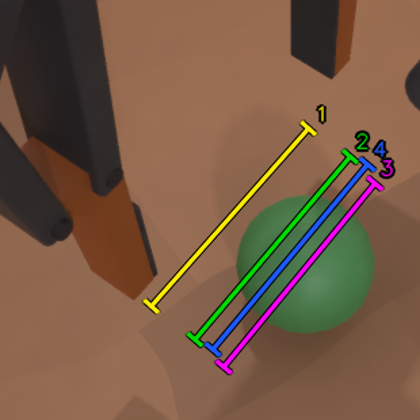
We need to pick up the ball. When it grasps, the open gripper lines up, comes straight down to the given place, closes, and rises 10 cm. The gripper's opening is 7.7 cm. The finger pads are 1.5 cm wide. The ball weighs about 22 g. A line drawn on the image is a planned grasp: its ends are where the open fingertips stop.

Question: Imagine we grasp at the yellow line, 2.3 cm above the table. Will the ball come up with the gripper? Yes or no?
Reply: No
